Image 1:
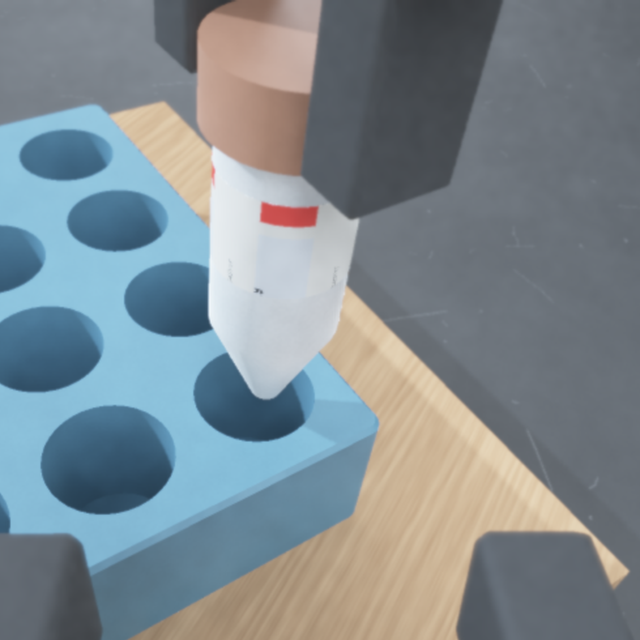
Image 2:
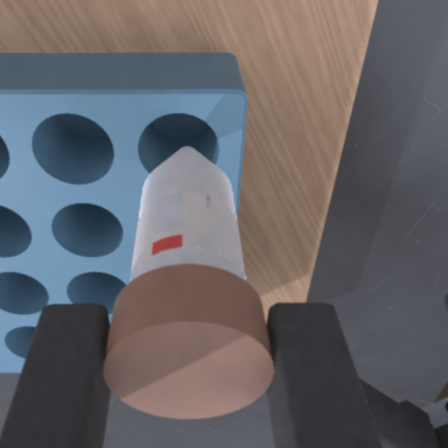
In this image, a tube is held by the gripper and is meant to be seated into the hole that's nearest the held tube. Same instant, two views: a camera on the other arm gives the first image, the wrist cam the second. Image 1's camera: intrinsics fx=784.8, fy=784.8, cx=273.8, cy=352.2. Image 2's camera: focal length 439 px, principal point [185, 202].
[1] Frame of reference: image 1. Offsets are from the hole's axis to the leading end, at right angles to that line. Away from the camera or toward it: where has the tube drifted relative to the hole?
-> Toward it
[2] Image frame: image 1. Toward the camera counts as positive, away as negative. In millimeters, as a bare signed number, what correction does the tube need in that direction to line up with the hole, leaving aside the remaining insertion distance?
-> -1.9
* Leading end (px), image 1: [265, 387]
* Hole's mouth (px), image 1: [254, 392]
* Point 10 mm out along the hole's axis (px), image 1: [257, 364]
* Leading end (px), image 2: [187, 155]
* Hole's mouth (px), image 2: [178, 150]
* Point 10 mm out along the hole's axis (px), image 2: [178, 165]
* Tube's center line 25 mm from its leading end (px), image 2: [187, 197]
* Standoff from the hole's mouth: 4.5 mm
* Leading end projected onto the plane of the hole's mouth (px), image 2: [187, 148]
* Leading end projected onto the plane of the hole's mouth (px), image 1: [264, 400]
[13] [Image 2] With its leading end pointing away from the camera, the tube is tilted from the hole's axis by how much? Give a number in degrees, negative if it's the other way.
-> 0.0
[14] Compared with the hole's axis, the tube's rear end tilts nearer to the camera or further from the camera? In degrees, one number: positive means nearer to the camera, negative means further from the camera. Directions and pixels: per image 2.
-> 0.0
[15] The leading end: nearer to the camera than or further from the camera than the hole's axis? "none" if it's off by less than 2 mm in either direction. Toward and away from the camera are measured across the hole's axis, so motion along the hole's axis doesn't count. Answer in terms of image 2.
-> none
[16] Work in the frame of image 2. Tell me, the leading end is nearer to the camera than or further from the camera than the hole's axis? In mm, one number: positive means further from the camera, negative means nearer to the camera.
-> -0.9
